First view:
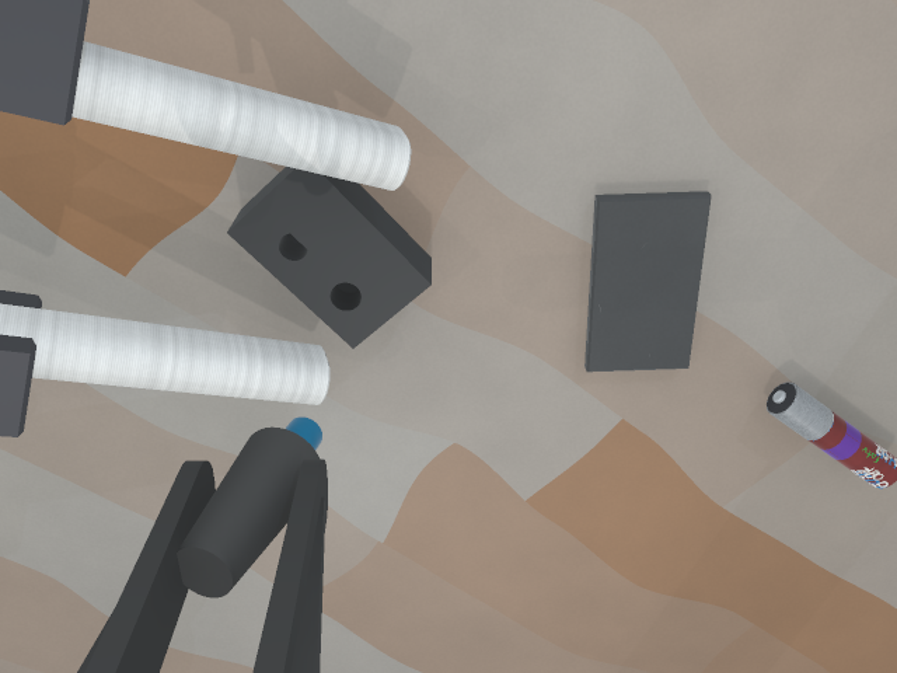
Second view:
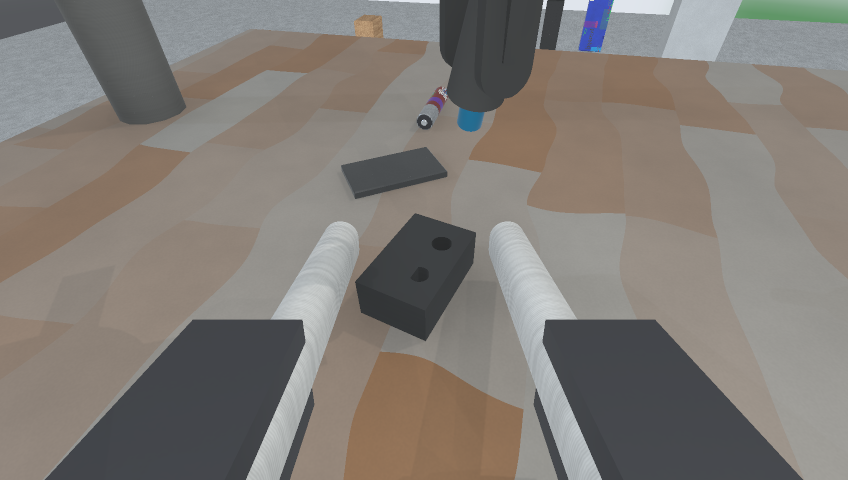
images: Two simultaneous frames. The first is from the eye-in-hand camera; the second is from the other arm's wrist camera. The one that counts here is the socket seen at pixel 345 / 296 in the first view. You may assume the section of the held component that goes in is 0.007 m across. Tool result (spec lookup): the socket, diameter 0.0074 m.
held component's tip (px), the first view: (306, 431)
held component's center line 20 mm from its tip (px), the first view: (258, 496)
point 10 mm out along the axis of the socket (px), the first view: (341, 315)
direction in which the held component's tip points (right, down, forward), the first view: [0.25, -0.45, 0.86]
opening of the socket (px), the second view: (441, 243)
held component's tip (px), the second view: (469, 123)
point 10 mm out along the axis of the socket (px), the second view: (442, 222)
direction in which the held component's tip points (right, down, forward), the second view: [-0.07, 0.55, 0.84]
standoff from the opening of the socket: 46.6 mm
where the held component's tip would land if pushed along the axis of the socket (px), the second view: (461, 245)
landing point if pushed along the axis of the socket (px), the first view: (332, 319)
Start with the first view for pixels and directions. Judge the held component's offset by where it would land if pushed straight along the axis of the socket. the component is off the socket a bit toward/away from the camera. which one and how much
away, 6.8 mm
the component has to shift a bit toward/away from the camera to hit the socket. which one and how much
toward, 6.8 mm
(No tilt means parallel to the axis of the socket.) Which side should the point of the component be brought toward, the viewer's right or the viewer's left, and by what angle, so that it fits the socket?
The viewer's left, 15°
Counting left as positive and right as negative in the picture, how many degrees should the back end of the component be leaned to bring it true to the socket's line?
-15°
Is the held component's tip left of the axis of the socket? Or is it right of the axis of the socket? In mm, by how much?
2.0 mm left
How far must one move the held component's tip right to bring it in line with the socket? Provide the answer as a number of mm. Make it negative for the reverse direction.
2.0
